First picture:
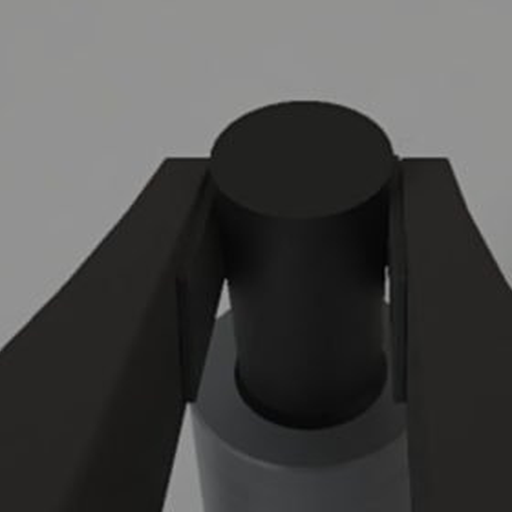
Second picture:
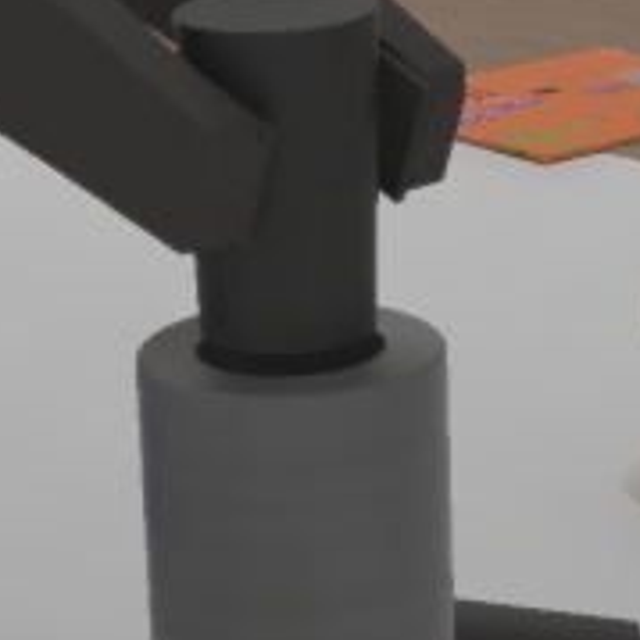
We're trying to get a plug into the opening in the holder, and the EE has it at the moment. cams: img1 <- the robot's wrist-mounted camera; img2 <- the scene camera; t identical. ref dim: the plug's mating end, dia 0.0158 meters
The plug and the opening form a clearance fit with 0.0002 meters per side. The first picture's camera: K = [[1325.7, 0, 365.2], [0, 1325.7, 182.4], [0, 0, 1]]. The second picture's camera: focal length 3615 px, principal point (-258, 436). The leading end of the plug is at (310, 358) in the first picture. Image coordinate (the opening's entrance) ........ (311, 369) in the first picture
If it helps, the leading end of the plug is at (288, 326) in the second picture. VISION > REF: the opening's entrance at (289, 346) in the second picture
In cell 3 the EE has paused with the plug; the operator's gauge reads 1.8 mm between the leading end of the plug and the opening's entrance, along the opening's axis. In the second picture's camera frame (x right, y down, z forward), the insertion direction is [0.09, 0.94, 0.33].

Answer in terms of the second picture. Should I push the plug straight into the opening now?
Yes. It's lined up and straight, so guide it straight in.
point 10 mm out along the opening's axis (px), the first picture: (308, 303)
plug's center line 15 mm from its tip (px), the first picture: (305, 255)
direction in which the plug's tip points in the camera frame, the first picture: [0.00, 0.75, 0.66]
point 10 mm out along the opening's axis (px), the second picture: (285, 233)
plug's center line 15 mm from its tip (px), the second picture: (281, 155)
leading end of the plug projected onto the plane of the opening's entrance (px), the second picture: (289, 345)
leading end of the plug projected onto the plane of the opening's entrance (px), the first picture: (310, 370)
